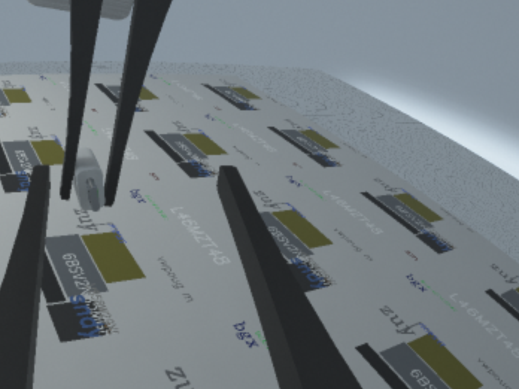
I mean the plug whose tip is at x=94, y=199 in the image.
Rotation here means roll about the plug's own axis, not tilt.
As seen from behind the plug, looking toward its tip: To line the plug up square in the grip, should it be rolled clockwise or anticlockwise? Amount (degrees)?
anticlockwise, 18.2°

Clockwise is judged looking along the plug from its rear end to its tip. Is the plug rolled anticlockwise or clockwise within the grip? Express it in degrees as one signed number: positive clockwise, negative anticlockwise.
18.2
